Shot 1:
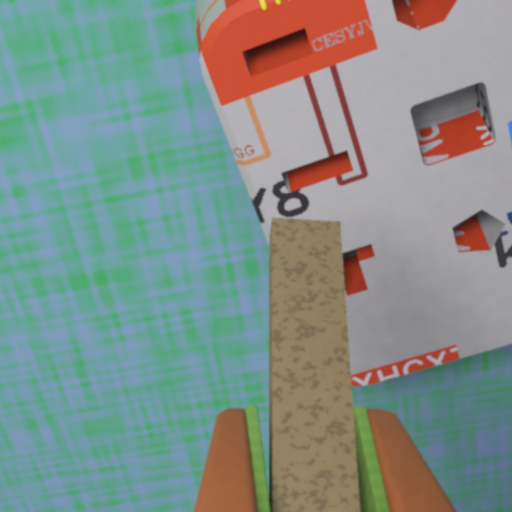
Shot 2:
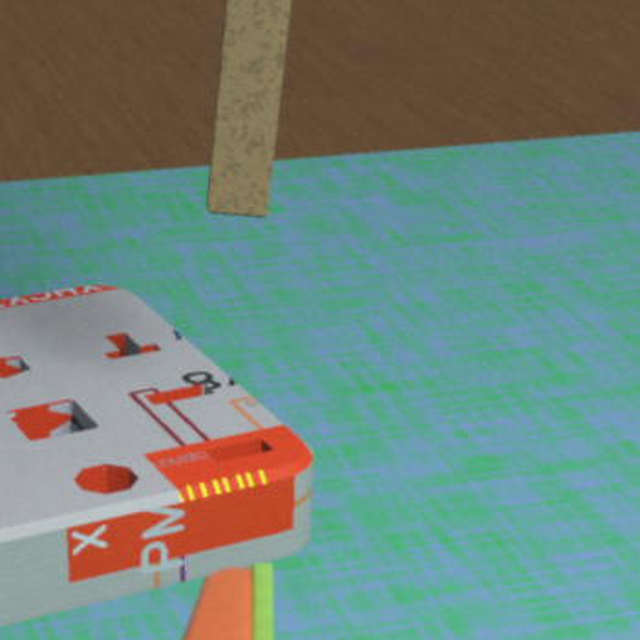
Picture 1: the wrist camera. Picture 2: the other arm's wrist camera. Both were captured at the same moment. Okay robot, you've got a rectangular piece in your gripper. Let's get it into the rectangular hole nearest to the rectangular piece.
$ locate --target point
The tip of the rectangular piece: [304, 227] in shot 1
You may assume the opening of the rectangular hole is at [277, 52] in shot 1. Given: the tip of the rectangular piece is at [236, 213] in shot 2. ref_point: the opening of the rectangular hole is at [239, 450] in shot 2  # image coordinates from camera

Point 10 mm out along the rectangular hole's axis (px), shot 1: [283, 81]
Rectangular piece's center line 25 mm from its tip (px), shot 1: [308, 344]
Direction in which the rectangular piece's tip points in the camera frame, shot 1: [0.08, -0.73, 0.68]
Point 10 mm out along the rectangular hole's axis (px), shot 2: [240, 398]
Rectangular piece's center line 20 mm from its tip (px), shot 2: [248, 92]
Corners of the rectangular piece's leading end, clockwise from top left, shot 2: [209, 208], [262, 212], [263, 217], [210, 213]
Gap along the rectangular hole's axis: 40.5 mm
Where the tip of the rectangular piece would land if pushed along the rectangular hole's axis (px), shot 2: [234, 431]
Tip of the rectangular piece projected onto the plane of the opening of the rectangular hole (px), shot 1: [275, 91]
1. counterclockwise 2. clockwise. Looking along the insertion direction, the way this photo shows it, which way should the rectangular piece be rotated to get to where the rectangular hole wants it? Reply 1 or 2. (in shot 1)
1
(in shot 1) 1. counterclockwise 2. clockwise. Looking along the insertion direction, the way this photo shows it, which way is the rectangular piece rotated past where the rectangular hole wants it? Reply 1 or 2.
2
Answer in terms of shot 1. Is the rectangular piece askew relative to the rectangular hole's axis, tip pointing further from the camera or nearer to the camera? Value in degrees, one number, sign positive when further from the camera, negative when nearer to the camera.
-1
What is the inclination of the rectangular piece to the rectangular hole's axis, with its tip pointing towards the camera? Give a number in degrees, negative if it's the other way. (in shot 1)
1
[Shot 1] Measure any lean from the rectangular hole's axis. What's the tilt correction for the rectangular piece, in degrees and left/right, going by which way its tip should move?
6° left
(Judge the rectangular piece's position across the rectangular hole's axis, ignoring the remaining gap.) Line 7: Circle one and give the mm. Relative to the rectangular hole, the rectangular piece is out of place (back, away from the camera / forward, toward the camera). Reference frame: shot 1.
Back, away from the camera, 7.0 mm
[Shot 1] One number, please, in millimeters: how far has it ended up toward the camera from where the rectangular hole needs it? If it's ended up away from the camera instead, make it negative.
-7.0 mm
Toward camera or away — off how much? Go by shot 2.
7.2 mm away from the camera.
